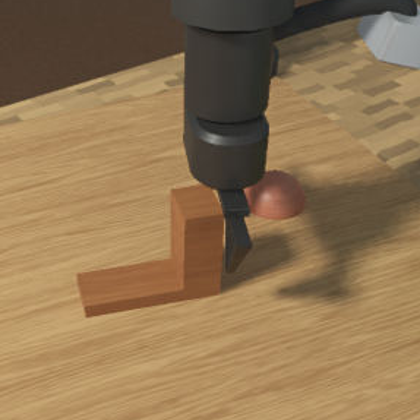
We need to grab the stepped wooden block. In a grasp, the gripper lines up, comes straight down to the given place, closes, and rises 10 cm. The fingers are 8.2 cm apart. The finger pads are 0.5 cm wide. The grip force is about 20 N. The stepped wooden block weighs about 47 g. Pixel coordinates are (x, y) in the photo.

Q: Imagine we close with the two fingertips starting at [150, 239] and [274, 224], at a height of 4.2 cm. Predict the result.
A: It's held firmly, and lifts cleanly.
